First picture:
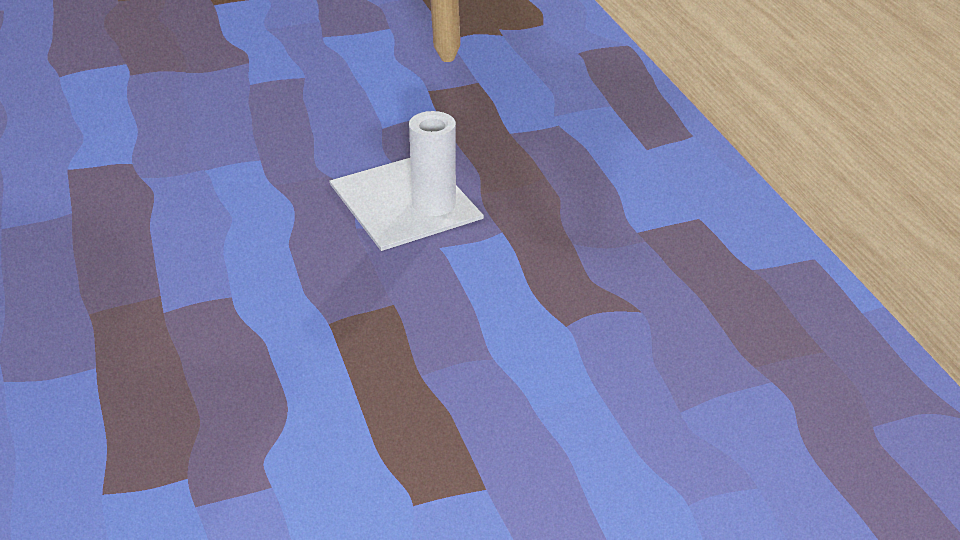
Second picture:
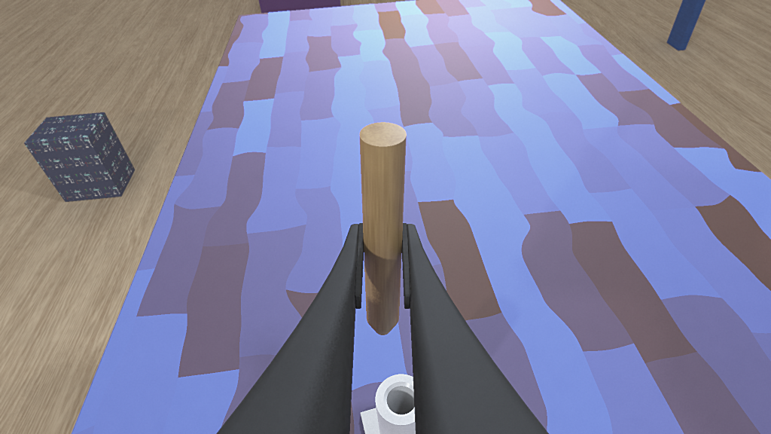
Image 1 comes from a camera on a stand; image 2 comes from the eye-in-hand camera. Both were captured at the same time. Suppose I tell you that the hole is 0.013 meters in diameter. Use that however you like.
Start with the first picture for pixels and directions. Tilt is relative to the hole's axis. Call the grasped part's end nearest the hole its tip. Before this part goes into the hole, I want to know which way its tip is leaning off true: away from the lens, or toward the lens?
Away from the lens

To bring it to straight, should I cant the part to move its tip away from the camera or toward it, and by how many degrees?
Tip toward the camera, 2.5°

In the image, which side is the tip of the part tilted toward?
Right

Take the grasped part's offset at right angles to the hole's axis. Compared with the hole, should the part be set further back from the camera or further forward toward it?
Further back

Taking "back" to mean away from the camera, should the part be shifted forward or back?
back

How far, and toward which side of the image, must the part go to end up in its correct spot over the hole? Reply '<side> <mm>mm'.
left 7.9mm
